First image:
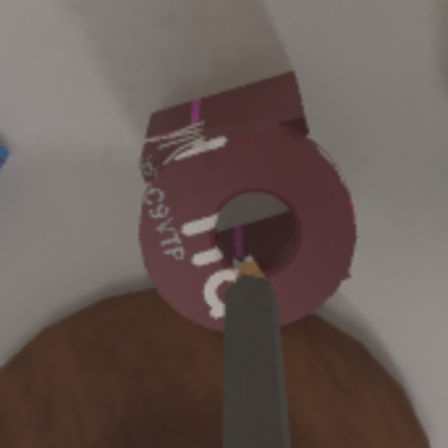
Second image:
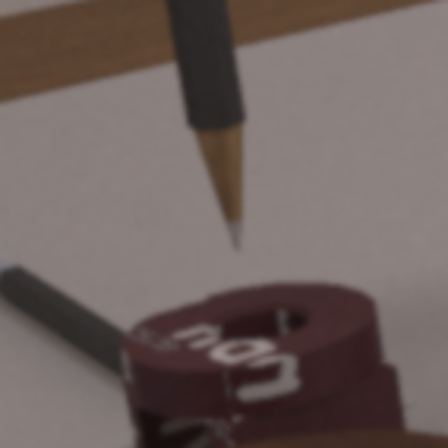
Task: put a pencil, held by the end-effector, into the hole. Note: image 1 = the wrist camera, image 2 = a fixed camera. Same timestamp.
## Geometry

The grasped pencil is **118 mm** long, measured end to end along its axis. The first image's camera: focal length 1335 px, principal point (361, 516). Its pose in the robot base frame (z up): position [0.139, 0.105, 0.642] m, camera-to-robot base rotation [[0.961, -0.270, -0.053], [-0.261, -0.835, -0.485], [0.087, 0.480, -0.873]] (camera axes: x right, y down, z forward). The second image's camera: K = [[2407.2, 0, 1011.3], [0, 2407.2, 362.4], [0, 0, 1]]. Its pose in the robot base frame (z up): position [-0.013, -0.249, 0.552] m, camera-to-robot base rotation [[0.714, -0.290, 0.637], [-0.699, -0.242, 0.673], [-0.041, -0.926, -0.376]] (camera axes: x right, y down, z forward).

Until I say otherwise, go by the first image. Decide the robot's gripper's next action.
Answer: It's lined up and straight, so push it straight in.
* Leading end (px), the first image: (249, 258)
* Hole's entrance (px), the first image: (255, 234)
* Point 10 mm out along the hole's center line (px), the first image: (256, 254)
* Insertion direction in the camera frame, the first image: [-0.09, -0.48, 0.87]
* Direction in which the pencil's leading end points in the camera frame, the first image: [-0.09, -0.48, 0.87]
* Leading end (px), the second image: (238, 251)
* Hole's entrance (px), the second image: (258, 321)
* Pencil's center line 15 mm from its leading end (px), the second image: (220, 144)
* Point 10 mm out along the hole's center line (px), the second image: (247, 252)
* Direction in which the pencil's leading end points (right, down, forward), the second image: [0.04, 0.93, 0.38]
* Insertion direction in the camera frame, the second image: [0.04, 0.93, 0.38]
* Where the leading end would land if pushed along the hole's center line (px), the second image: (251, 324)
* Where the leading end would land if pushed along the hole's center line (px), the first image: (248, 237)
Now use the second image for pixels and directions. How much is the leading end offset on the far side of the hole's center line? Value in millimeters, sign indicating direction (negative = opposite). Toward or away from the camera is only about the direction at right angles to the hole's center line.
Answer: -0.6
